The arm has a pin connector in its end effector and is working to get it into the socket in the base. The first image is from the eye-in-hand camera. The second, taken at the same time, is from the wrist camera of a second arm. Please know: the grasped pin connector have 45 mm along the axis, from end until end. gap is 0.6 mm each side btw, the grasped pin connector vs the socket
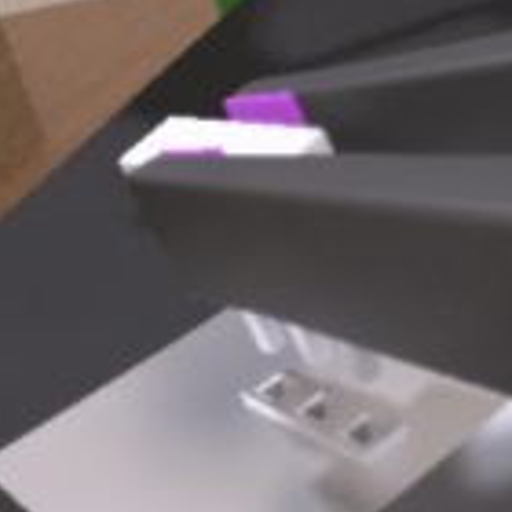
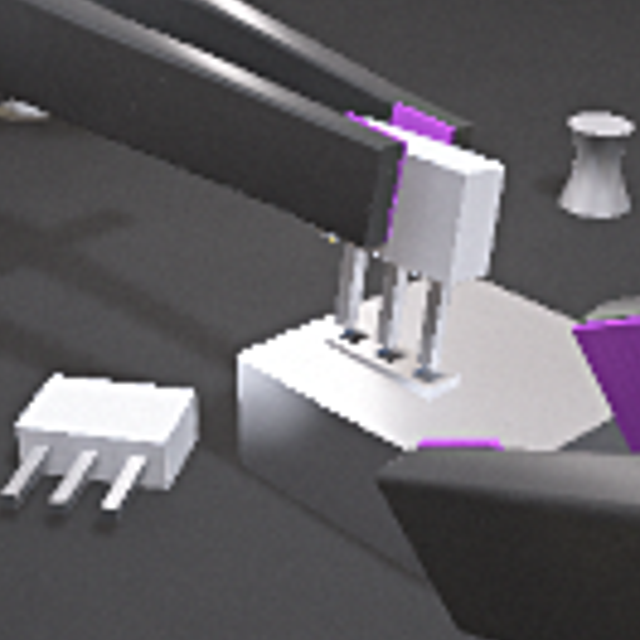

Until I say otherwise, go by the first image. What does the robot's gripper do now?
Tilt the pin connector's top 8° right and 4° away from the camera, pivoting on its leading end. Turn it 5° clockwise, as seen from its top. Shift the pin connector 2.3 mm left and 5.6 mm towards the camera. Then push it straight in.
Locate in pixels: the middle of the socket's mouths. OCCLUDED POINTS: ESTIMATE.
(319,406)
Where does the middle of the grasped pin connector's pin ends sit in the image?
(319,359)
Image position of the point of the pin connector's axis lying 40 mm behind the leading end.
(228,174)
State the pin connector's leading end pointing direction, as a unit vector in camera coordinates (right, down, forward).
[0.45, 0.80, 0.39]
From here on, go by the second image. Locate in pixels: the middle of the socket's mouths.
(390,354)
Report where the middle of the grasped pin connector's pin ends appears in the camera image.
(386,344)
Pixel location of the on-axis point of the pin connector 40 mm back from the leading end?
(411,169)
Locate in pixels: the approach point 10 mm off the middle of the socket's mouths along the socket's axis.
(391,314)
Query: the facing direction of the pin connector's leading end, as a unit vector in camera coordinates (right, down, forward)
[-0.13, 0.88, 0.45]
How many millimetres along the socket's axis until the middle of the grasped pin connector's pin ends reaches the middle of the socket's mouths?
5.7 mm
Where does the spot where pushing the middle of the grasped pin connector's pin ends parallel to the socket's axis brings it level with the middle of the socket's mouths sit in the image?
(385,367)
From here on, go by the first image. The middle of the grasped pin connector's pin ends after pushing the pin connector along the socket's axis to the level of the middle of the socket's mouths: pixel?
(327,385)
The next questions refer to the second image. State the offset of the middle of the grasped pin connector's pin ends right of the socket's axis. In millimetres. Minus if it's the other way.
-1.0
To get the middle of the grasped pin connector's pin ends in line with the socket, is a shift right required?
Yes
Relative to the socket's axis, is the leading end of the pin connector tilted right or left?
Left
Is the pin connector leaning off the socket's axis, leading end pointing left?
Yes
